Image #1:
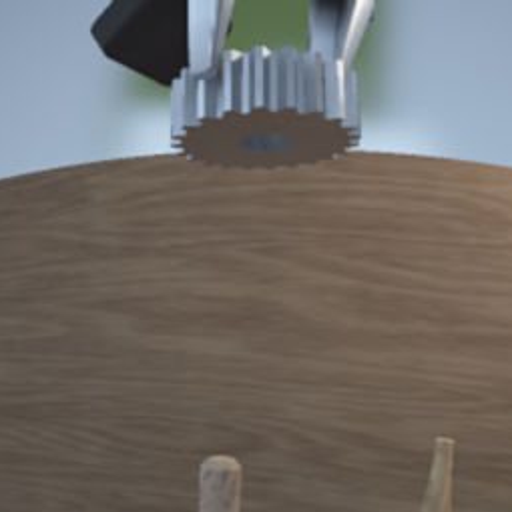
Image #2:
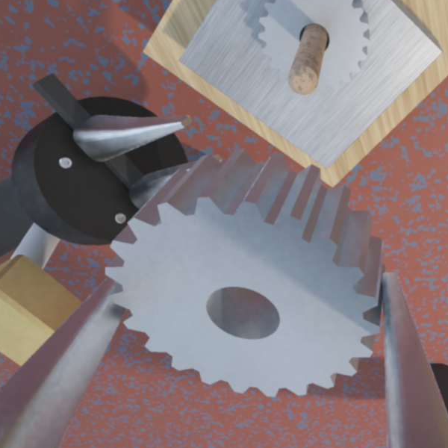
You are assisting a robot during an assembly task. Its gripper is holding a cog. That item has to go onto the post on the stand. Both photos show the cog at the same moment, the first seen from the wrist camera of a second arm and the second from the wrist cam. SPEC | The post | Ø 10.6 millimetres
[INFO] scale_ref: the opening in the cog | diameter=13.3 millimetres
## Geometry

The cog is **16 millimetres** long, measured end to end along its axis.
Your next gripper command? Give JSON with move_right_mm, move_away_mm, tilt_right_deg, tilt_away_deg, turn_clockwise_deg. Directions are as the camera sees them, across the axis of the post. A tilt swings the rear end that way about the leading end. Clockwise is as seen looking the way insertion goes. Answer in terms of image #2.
{"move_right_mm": -2.9, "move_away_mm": -3.9, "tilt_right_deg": 7, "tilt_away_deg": 1, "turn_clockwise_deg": 0}
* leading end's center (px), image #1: (265, 143)
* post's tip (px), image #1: (221, 458)
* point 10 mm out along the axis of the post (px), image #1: (223, 420)
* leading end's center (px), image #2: (268, 255)
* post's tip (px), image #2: (302, 82)
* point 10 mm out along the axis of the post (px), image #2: (299, 94)
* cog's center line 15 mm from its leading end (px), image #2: (245, 308)
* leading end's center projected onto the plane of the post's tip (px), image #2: (307, 95)
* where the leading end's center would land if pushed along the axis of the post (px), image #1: (239, 460)
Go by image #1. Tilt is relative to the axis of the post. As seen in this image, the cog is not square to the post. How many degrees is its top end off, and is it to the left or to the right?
6 degrees, to the left
